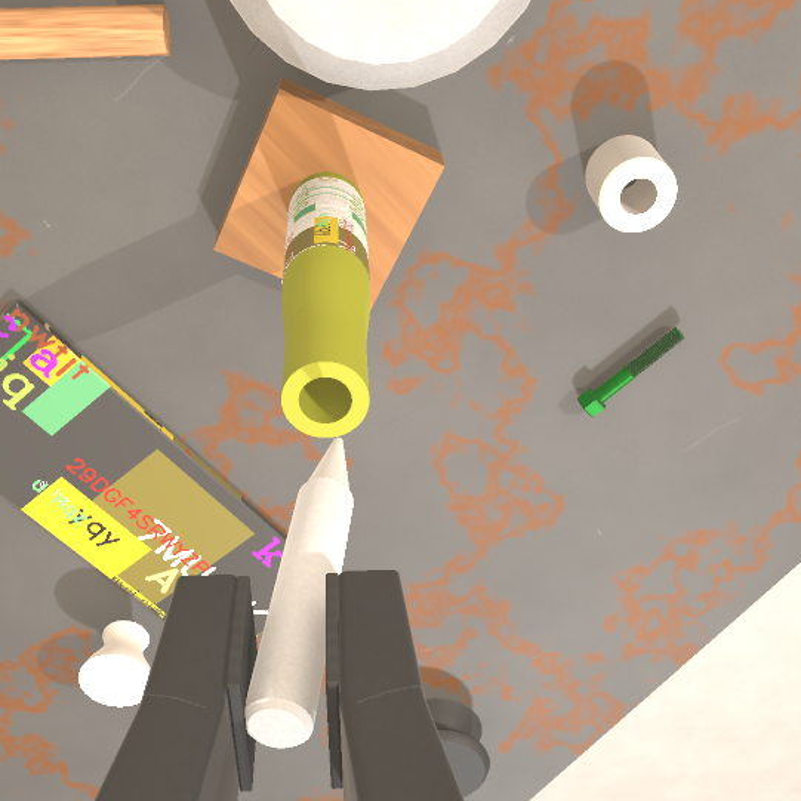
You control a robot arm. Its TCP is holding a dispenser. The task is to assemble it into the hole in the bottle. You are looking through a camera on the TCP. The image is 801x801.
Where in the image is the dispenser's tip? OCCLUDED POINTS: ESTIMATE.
(338, 441)
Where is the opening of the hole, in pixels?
(325, 400)
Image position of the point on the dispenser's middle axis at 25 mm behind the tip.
(320, 522)
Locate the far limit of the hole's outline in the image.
(325, 423)
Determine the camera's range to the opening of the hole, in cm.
20.1 cm
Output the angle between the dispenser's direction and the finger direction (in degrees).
7
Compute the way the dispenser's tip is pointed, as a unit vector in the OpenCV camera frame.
[0.10, -0.58, 0.81]
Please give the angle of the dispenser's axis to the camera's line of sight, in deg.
34
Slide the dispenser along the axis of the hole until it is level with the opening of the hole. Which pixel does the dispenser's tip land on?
(338, 421)
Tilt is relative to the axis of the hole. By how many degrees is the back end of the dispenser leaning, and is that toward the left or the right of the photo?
7°, toward the left.
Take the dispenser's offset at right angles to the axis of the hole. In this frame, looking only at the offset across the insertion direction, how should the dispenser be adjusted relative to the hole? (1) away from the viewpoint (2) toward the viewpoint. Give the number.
2
